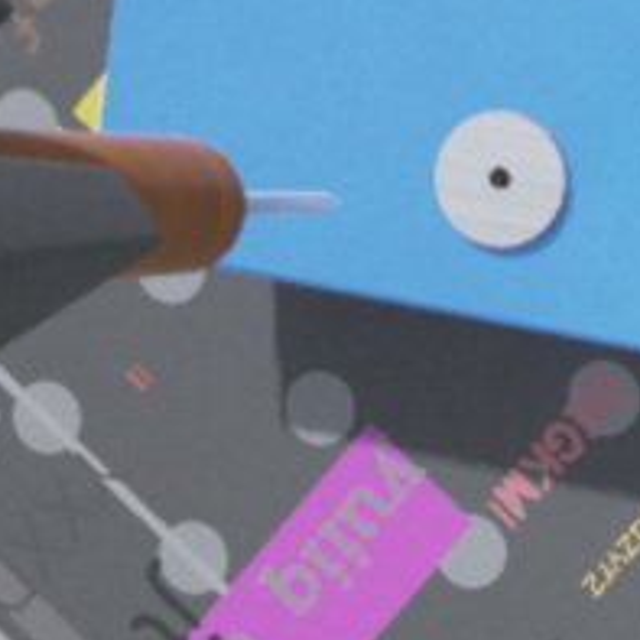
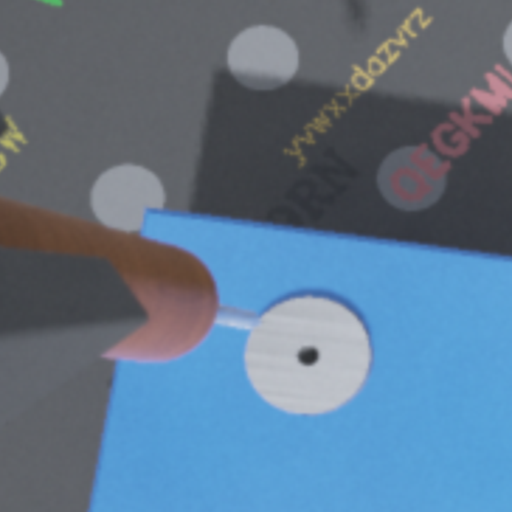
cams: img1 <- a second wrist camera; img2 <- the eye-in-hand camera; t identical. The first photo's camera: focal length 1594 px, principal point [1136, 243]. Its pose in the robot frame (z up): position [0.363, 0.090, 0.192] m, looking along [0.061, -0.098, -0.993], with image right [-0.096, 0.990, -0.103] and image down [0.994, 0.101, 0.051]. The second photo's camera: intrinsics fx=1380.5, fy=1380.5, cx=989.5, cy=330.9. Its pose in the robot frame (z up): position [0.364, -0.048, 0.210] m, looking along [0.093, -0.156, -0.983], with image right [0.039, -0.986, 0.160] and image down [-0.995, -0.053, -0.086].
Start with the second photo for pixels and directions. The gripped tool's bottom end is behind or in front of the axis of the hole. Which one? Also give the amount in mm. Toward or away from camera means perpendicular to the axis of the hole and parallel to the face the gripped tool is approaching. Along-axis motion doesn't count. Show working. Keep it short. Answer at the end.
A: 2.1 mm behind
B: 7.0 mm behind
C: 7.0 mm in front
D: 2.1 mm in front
The second photo: tip at [260, 321], hole at [307, 355]
The first photo: tip at [339, 201], hole at [499, 179]
Let g be the gap along the axis, d the offset away from the second photo's camera, and s the offset downward in the second photo
s ≈ -2.4 mm
In the second photo it looks 5.1 mm out along the axis: 0.3 g + 0.95 d + 0.02 s = 5.1
In the first photo it looks 13.4 mm out along the axis: 0.46 g - 0.84 d - 0.27 s = 13.4
Solving: g = 23.9 mm, d = -2.1 mm
Final answer: D
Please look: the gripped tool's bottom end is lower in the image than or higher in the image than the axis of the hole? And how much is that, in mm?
2.4 mm higher
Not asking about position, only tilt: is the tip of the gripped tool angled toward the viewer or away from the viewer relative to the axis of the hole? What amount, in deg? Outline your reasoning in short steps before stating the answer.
If it were straight, the gripped tool would be seen about 19° from end-on
It's seen about 22° from end-on
Its tail end leans 22 - 19 = 3° away from the viewer, so its tip points toward the viewer
Final answer: 3° toward
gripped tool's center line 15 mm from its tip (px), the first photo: [237, 203]
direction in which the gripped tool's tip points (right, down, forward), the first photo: [0.05, -0.04, 1.00]
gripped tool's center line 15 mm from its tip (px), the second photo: [193, 309]
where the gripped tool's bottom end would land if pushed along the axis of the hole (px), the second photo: [331, 339]
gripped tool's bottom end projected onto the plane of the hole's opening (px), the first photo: [475, 195]
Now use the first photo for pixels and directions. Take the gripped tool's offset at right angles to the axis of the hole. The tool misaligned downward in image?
Yes
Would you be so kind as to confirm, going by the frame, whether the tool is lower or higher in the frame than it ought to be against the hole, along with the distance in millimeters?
Lower, 1.7 mm
